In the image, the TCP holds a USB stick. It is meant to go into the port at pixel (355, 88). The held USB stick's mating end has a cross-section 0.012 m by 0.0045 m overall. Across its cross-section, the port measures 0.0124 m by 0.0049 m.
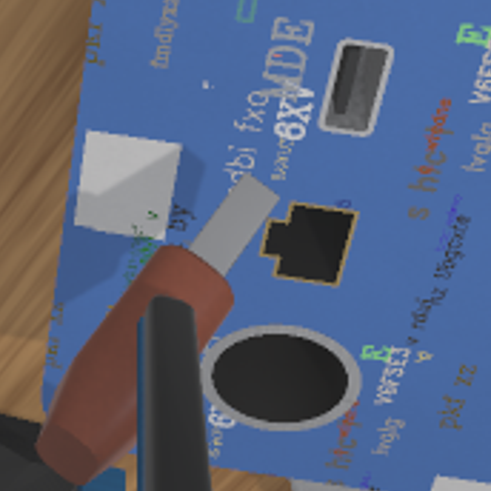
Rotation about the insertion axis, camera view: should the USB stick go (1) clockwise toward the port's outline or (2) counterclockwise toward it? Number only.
2
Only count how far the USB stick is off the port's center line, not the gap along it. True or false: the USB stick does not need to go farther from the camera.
True
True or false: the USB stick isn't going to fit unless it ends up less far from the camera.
True
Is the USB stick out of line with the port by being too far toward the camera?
No
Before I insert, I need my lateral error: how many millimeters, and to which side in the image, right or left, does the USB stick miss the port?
11.7 mm, left
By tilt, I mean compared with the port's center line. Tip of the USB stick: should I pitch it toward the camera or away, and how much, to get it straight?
Away, 7°
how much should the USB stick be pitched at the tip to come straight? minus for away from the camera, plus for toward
-7°
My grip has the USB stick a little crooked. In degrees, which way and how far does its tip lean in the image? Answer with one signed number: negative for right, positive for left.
-29°
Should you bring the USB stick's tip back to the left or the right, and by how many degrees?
The left, 29°
